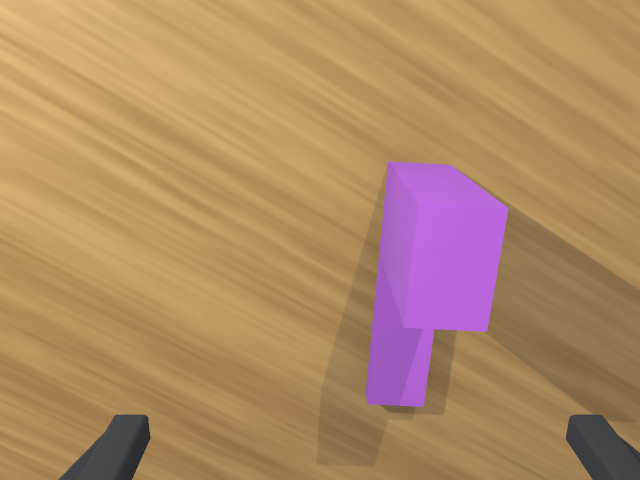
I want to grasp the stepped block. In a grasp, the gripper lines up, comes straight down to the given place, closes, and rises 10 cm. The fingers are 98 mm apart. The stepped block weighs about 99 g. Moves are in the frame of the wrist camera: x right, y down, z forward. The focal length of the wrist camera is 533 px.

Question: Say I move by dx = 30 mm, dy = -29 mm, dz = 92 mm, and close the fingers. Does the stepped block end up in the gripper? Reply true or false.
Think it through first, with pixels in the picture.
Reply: Open fingertips: [296, 276] and [537, 276]
Their height above the table: 33 mm
Way in: clear.
The fingers overlap it by 42 mm from their tips.
Width at the pads: 27 mm
Once gripped, the pads press on it head-on.
Weight: about 99 g
Center of mass: [424, 256], 9 mm horizontally from the middle of where it's gripped
The pads can hold that.
Answer: true
